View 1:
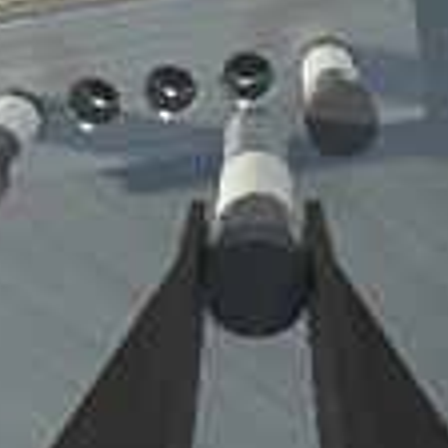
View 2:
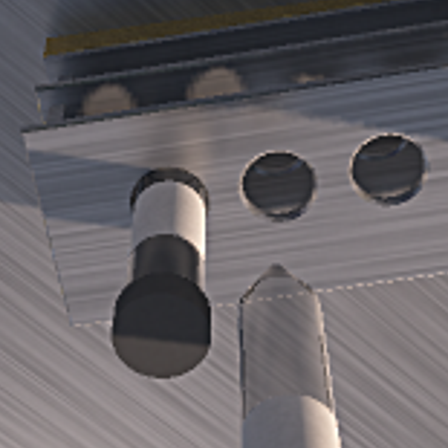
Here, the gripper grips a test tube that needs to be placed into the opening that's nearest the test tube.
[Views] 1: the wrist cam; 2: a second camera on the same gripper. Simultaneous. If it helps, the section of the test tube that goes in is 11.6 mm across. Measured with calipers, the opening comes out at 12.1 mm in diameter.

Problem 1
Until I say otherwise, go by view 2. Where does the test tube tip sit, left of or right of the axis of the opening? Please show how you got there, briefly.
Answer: Leading end at [276, 272], opening at [278, 186]
Gap along the axis ≈ 29.6 mm
Pushed straight in, it lands at [268, 184]
Its miss has a component of 10.0 px left
Scale that way ≈ 6.04 px/mm
Offset = 10.0 / 6.04 = 1.7 mm
Final answer: Left
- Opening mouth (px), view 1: [248, 78]
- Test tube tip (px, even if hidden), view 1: [256, 121]
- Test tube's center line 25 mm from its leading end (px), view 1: [256, 161]
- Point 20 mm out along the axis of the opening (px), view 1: [247, 104]
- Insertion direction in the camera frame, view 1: [0.00, -0.36, 0.93]
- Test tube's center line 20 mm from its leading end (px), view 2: [282, 352]
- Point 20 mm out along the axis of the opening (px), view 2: [284, 243]
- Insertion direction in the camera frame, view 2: [0.00, -0.47, 0.88]
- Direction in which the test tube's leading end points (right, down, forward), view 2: [0.00, -0.51, 0.86]
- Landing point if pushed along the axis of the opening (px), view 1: [255, 79]
